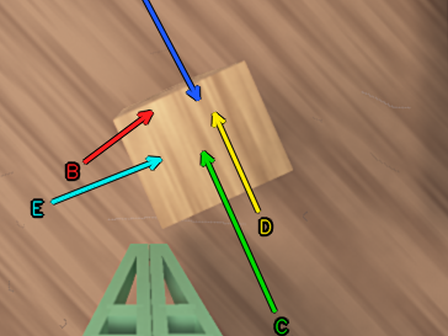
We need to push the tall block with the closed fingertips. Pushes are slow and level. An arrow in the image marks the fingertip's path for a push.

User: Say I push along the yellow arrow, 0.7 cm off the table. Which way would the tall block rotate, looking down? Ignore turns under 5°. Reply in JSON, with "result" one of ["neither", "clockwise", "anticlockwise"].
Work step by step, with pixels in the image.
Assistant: The push goes from [258, 210] to [214, 114].
In the image, it goes mostly up.
The center of mass is at [185, 131]. Projected to the push's height, it's at [177, 124].
The push's line passes right of the center of mass.
Pushing up, right of the center of mass, turns it counterclockwise.
Answer: {"result": "anticlockwise"}
